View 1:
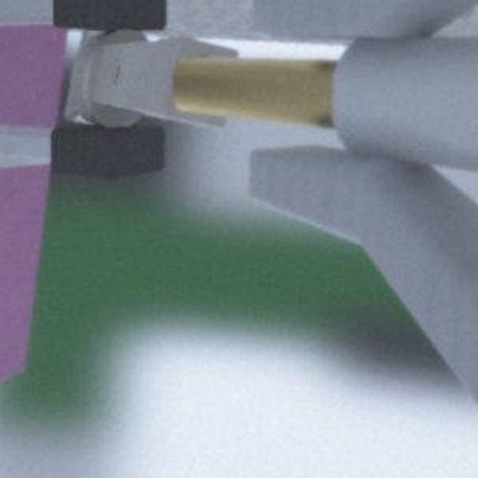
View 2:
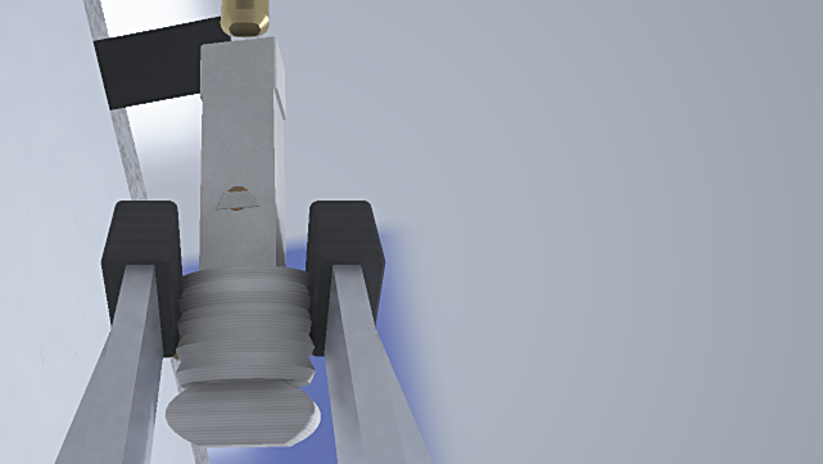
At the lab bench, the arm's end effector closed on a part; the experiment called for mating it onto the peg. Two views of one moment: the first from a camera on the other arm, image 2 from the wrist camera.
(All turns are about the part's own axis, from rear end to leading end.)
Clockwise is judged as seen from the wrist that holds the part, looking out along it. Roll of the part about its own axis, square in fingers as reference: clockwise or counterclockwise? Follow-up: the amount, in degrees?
Counterclockwise, 11.4°
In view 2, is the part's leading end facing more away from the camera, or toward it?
Away
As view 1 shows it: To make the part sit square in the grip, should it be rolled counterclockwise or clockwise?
Counterclockwise
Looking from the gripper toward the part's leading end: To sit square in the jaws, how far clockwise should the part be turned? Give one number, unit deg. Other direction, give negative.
11.4
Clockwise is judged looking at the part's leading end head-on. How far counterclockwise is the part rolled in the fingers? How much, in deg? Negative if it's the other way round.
-11.4
